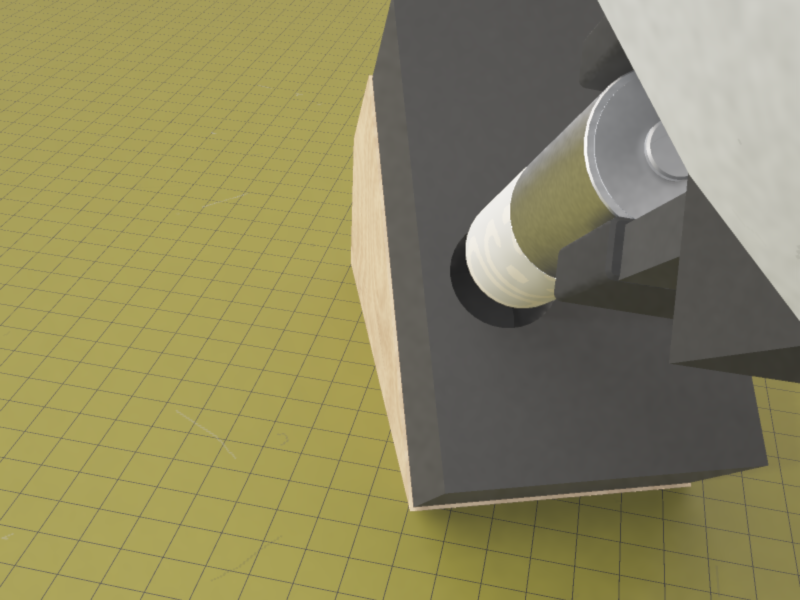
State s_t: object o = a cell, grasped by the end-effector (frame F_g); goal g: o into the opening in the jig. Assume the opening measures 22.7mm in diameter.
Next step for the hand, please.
Swing the cell's back end 9.0° toward the top of the picture, pivoting on its tip. Move the cell 1.5 mm right and 1.4 mm toward the top of the picture. Then slide it straight in.

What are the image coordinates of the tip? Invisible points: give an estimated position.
(521, 251)

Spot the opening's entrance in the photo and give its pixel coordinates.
(504, 273)

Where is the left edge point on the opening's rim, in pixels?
(450, 271)

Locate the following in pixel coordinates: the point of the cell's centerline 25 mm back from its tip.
(560, 225)

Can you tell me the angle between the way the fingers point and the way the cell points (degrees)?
0.0°

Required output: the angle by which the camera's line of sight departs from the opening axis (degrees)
22.5°

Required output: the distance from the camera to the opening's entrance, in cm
20.0 cm

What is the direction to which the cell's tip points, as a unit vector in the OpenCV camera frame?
[-0.13, 0.12, 0.98]

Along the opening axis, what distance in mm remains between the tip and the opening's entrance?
17.9 mm

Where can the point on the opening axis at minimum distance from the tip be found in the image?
(528, 245)

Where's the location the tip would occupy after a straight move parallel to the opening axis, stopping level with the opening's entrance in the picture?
(497, 279)
